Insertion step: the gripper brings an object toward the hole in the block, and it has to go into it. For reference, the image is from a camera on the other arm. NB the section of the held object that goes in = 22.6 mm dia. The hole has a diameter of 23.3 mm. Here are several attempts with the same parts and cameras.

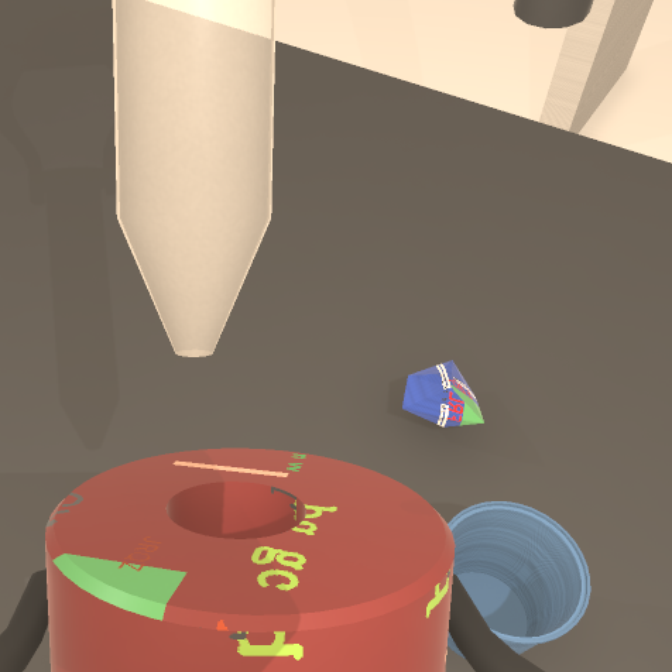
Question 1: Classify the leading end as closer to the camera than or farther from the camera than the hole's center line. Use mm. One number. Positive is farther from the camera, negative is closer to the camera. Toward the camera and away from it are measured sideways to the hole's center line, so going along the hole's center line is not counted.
-5.0

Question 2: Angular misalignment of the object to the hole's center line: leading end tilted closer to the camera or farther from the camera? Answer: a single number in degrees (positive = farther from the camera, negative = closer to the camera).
0.0

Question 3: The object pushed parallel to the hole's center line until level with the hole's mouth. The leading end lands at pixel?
[193, 519]

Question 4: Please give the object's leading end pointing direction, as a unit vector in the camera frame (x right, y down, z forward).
[0.00, 0.98, 0.20]

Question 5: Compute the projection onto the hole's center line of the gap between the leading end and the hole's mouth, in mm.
27.3 mm

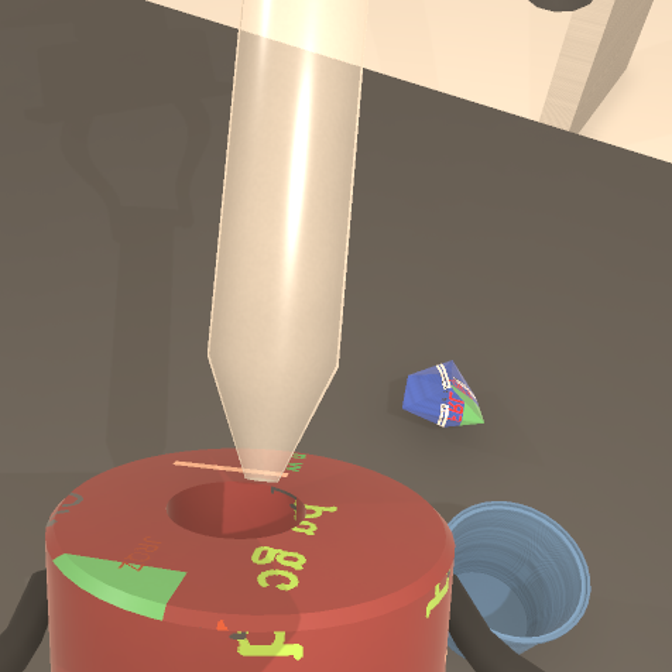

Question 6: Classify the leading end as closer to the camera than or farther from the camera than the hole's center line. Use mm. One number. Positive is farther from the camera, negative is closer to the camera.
3.6

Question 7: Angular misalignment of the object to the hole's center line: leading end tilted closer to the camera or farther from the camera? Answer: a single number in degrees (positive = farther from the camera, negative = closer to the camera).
-16.2

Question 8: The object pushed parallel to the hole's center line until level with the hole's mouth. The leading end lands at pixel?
[261, 499]

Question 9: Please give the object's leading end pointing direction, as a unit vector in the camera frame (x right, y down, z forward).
[-0.10, 0.99, -0.08]

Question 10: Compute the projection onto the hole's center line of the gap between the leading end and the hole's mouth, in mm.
3.6 mm

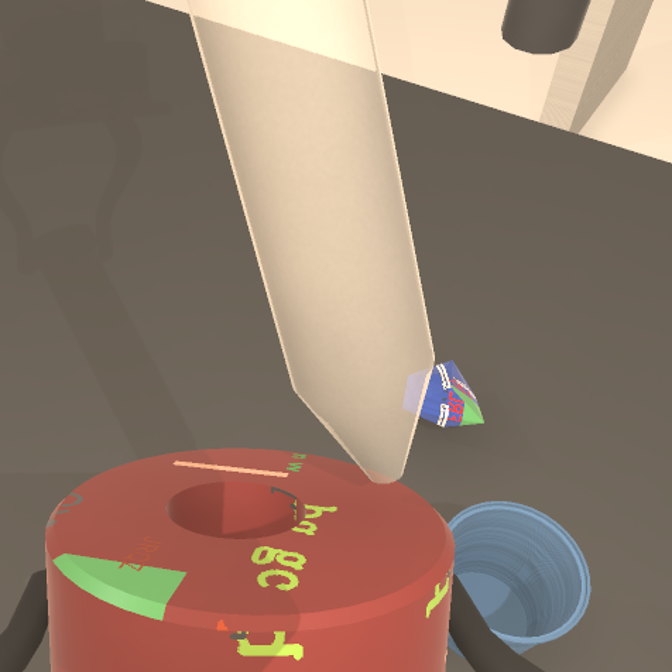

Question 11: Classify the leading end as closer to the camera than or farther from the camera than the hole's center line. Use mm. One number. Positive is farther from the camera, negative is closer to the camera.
7.2

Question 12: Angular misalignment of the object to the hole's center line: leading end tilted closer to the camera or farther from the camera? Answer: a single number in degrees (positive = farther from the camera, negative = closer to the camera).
13.6

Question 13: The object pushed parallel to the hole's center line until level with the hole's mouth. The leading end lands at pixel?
[384, 500]

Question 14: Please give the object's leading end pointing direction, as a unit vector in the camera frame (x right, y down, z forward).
[0.29, 0.88, 0.37]

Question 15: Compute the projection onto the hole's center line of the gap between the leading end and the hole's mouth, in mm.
4.9 mm

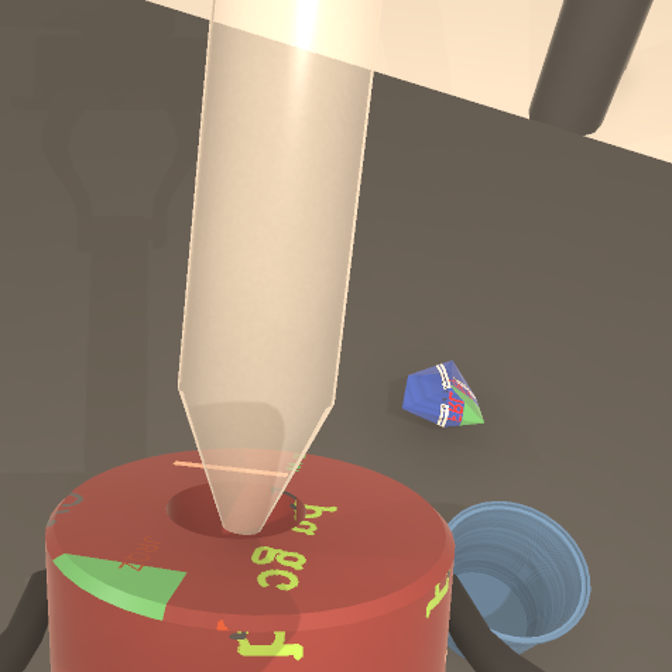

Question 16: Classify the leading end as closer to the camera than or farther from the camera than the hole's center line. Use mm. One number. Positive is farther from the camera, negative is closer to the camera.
-13.2

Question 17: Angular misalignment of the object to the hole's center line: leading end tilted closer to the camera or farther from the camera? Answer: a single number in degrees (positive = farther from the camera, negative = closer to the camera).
-4.0

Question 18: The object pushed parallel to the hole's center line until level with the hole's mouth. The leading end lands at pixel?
[241, 543]

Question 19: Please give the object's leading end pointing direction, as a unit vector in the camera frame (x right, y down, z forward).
[-0.09, 0.99, 0.14]

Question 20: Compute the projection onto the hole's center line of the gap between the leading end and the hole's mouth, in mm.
2.6 mm

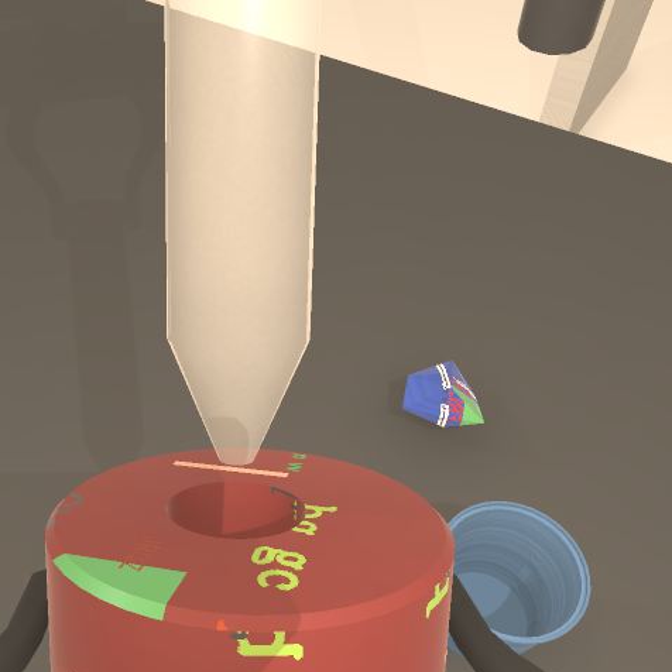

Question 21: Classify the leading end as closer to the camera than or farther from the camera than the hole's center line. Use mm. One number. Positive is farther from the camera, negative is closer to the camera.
0.0

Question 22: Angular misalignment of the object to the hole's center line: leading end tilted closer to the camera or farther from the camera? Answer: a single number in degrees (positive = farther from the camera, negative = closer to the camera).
0.0

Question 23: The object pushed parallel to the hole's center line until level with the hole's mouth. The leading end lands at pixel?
[235, 507]

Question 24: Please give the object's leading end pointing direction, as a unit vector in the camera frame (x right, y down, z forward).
[0.00, 0.98, 0.20]

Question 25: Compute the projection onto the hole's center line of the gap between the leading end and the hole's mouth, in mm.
8.5 mm

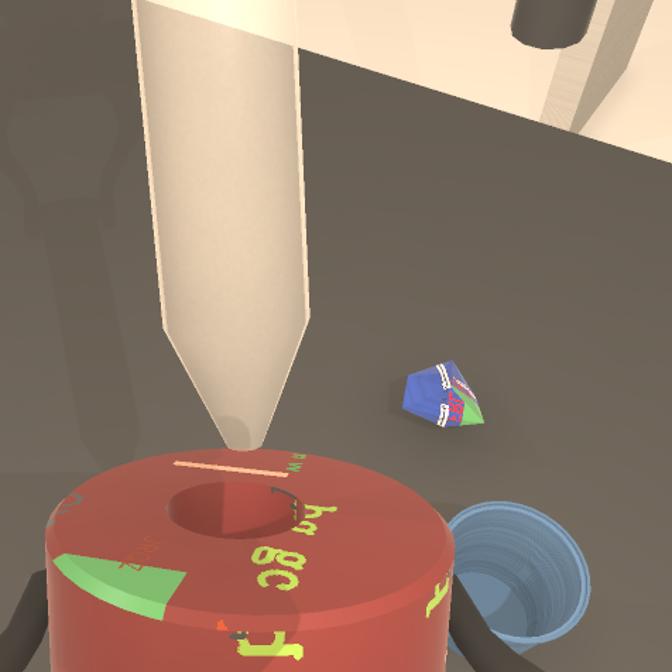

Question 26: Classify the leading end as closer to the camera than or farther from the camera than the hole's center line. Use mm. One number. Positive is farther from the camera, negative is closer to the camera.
-1.6

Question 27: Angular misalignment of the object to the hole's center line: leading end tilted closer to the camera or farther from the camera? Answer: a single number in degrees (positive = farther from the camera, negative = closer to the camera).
3.0

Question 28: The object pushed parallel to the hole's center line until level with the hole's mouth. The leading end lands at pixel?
[243, 511]

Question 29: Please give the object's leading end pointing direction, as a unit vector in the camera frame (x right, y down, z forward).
[0.08, 0.97, 0.25]

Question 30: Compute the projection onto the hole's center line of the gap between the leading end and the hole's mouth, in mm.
11.6 mm

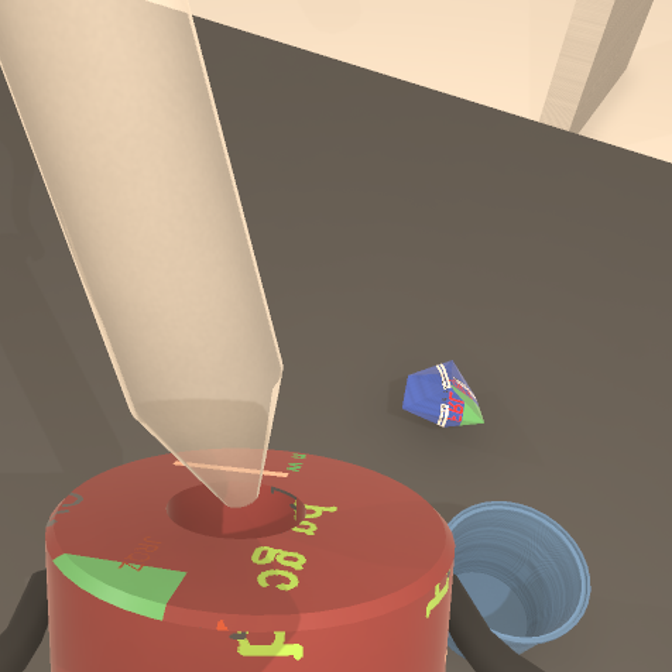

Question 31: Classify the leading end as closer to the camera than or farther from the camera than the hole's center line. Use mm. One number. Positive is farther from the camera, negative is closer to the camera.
-8.6

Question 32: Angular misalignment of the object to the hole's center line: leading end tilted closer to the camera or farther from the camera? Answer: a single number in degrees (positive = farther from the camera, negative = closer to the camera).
14.7

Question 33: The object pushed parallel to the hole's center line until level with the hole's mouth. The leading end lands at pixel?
[240, 530]

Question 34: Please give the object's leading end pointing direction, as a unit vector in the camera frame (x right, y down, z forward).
[0.27, 0.87, 0.41]

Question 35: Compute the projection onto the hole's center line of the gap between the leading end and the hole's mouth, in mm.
5.7 mm

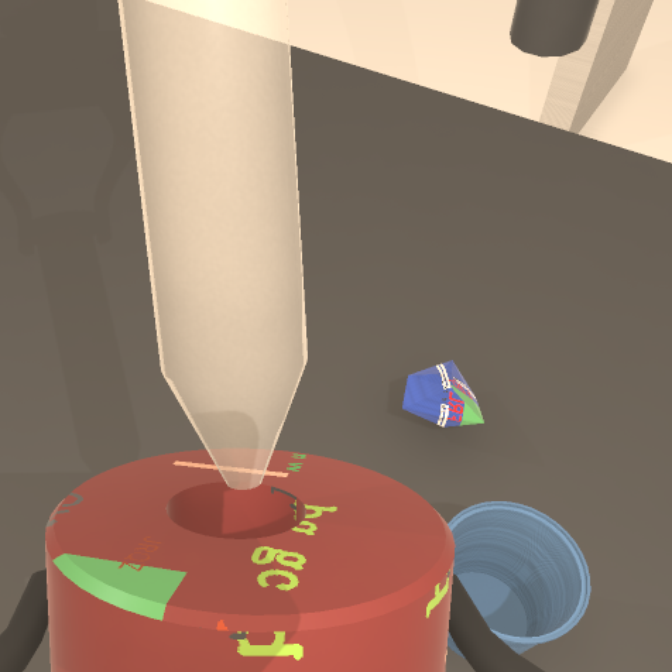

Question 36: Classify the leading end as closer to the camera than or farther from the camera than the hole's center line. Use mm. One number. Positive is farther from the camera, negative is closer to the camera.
-2.4

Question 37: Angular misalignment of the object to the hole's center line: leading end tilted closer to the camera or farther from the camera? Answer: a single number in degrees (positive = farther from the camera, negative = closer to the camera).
4.6

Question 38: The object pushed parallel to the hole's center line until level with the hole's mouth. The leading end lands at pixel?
[243, 513]

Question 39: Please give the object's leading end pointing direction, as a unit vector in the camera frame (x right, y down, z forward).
[0.10, 0.96, 0.27]

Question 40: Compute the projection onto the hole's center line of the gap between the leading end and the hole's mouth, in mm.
5.5 mm
